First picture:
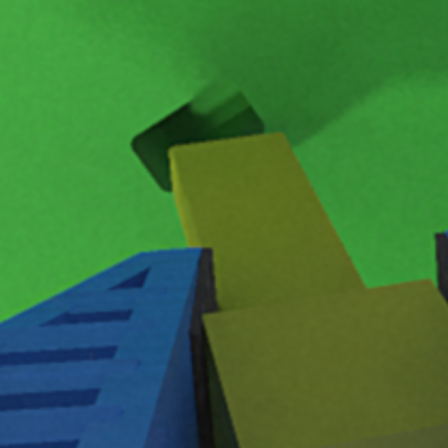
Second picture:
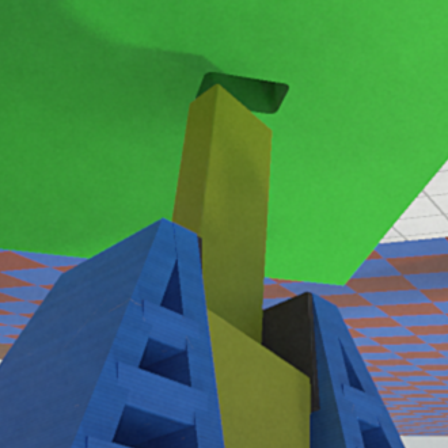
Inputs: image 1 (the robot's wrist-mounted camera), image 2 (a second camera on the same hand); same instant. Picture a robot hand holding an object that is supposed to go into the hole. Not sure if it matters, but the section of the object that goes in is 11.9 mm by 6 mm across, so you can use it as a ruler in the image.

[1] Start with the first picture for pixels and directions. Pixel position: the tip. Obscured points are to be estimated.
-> [229, 166]
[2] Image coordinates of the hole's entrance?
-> [197, 136]
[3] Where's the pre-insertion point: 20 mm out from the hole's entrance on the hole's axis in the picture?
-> [182, 209]
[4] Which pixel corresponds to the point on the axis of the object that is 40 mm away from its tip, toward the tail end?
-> [313, 372]
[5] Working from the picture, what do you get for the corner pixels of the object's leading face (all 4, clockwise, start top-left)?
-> [169, 147], [284, 131], [287, 184], [174, 201]
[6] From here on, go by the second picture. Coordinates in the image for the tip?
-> [231, 118]
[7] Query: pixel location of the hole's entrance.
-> [242, 93]
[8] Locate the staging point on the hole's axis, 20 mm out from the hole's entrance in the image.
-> [248, 201]
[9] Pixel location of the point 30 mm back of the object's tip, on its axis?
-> [215, 276]
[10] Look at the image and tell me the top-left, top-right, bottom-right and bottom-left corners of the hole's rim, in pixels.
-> [205, 70], [291, 84], [275, 115], [193, 102]
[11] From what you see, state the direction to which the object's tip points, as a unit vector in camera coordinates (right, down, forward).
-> [0.09, -0.73, 0.68]
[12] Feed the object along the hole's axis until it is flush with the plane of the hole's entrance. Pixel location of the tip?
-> [229, 80]
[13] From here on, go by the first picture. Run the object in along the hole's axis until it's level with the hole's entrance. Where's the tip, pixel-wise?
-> [232, 141]
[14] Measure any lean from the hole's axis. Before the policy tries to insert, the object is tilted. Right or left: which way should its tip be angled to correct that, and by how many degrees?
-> Right, 12 degrees
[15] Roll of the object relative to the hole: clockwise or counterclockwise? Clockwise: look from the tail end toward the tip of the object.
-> Clockwise
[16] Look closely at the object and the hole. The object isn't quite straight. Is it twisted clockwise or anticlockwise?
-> clockwise
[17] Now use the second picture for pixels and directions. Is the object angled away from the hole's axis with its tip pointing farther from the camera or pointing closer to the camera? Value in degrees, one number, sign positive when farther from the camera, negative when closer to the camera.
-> 11
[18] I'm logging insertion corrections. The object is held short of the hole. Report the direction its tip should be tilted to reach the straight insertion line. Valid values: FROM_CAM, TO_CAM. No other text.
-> TO_CAM
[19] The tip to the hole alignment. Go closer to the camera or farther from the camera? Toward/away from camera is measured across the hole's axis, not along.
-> Farther
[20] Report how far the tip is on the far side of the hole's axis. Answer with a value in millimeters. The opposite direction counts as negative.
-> -3
